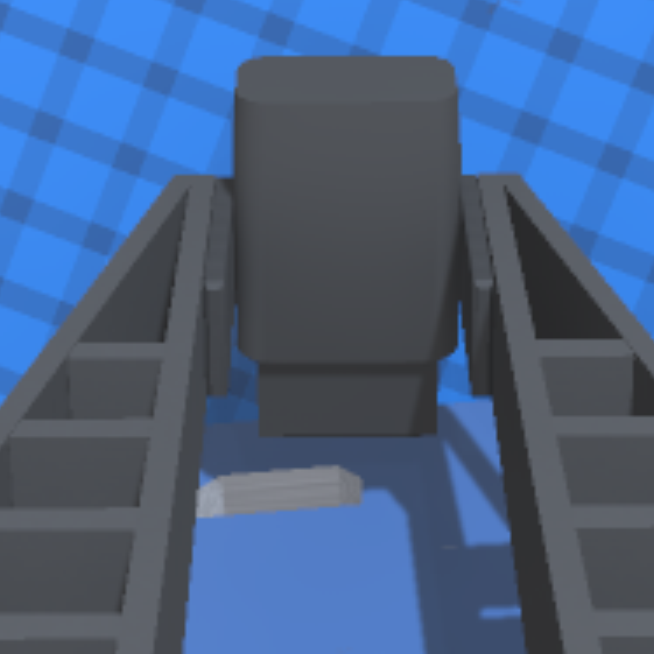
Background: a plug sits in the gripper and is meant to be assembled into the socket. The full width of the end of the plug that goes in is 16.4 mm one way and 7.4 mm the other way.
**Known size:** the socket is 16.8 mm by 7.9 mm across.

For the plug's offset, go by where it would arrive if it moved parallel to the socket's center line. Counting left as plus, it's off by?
-8 mm
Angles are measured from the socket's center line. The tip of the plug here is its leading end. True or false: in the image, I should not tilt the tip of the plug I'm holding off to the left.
True
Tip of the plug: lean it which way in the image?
Right
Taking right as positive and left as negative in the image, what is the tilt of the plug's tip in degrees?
-5°
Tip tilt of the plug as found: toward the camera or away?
As found, the tip is tilted 9° away from the camera.
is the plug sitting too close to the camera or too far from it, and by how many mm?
too close to the camera, 5 mm
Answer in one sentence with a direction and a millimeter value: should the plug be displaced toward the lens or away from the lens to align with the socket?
It should be displaced 5 mm away from the lens.
